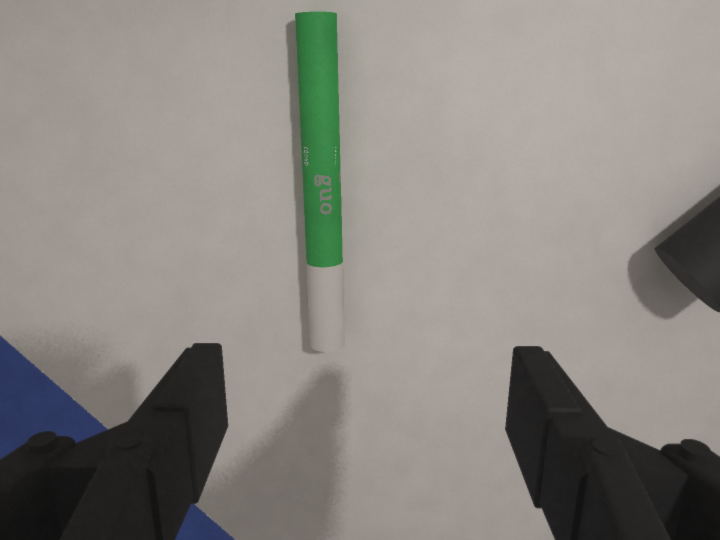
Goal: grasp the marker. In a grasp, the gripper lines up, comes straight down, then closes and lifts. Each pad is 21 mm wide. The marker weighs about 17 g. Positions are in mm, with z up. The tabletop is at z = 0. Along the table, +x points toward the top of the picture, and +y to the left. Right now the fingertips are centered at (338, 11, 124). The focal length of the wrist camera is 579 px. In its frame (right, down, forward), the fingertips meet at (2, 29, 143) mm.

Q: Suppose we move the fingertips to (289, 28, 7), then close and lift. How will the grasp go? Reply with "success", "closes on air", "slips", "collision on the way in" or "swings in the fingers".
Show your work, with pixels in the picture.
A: Open fingertips: (256, 350) and (407, 352)
Their height above the table: 7 mm
Way in: clear.
The fingers overlap it by 9 mm from their tips.
Width at the pads: 15 mm
Once gripped, the pads press on it head-on.
Weight: about 17 g
Center of mass: (322, 194), 68 mm horizontally from the middle of where it's gripped
The pads can hold that.
Answer: success

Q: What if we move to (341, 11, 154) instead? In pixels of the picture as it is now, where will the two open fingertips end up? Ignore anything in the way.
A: (188, 454) and (545, 458)

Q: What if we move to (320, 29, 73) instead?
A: (210, 355) and (416, 357)

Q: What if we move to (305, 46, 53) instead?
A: (184, 365) and (367, 367)

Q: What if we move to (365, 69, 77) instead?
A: (68, 231) and (294, 233)
